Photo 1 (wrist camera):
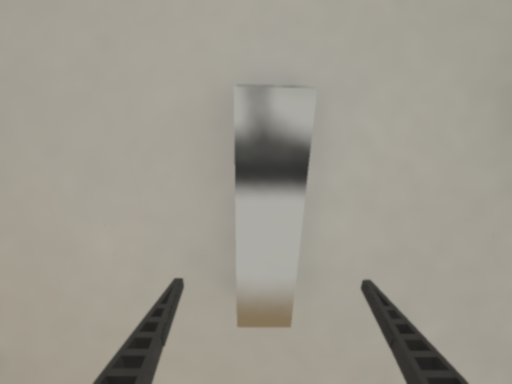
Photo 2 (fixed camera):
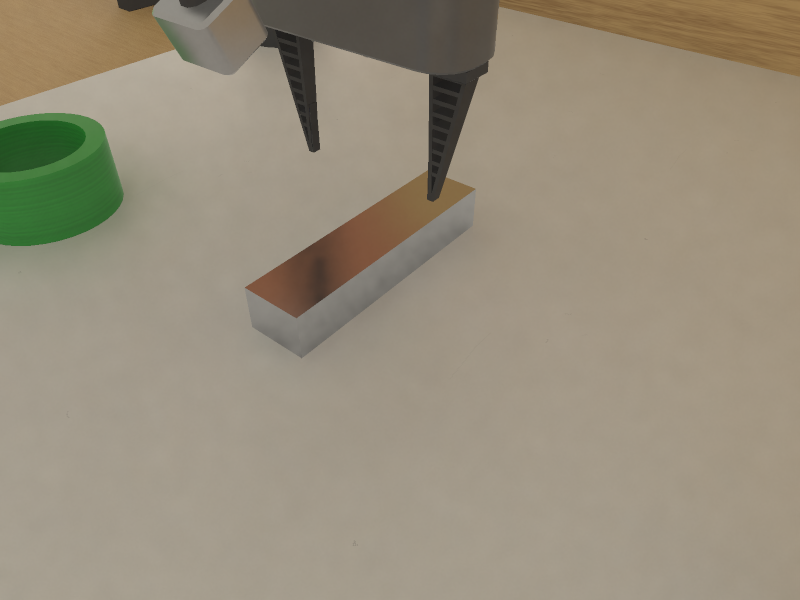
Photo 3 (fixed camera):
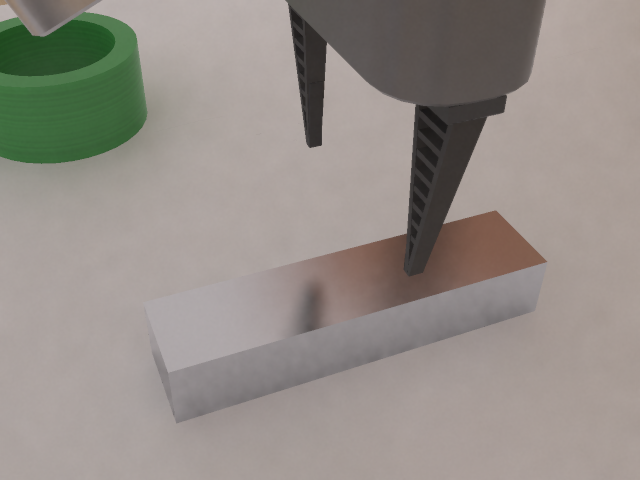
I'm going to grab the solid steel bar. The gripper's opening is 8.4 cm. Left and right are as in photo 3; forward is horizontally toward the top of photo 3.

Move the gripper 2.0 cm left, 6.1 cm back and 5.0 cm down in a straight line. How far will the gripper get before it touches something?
About 6.7 cm
